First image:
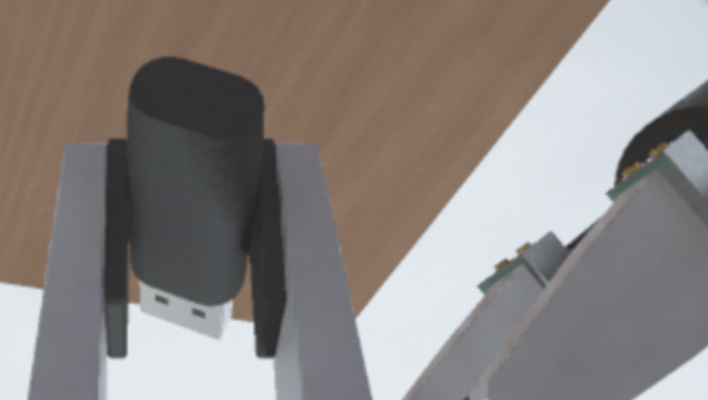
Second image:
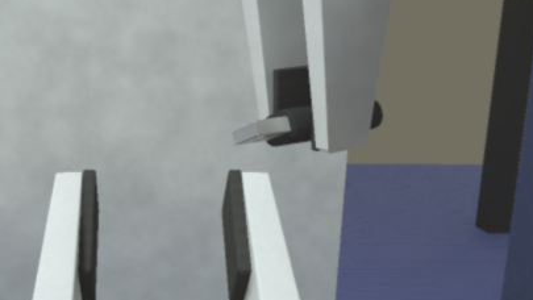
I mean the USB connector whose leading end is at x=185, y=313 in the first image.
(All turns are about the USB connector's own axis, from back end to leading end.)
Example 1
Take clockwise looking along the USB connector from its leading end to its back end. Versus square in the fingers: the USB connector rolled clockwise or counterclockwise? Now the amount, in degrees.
22.6° counterclockwise

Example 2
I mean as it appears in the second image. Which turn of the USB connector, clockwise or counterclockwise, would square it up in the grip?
clockwise

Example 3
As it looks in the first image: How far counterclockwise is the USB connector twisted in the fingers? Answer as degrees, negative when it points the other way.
-22.6

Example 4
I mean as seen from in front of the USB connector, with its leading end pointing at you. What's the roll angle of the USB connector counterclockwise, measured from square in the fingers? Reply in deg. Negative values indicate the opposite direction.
22.6
